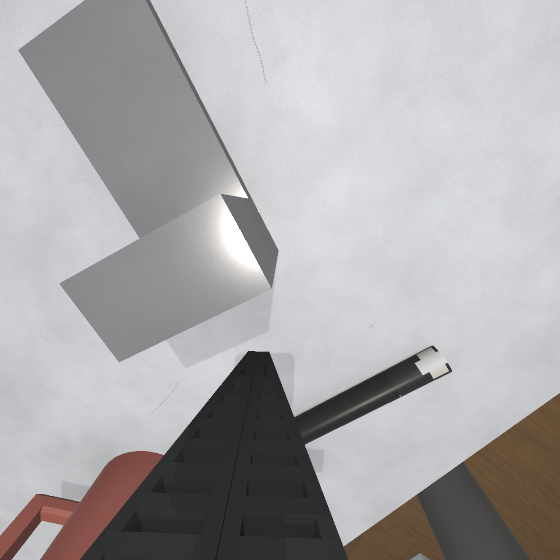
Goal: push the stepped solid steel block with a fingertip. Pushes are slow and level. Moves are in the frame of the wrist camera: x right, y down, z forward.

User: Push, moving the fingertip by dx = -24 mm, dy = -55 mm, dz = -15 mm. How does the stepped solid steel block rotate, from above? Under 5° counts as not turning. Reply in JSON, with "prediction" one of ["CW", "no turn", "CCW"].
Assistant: {"prediction": "CCW"}

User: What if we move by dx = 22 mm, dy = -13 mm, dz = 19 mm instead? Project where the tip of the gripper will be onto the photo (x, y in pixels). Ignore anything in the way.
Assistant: [309, 326]

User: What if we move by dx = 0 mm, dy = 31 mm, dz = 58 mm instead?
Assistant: [266, 387]

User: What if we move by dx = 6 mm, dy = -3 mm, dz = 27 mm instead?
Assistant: [276, 345]

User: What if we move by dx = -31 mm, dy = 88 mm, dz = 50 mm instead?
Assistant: [212, 489]
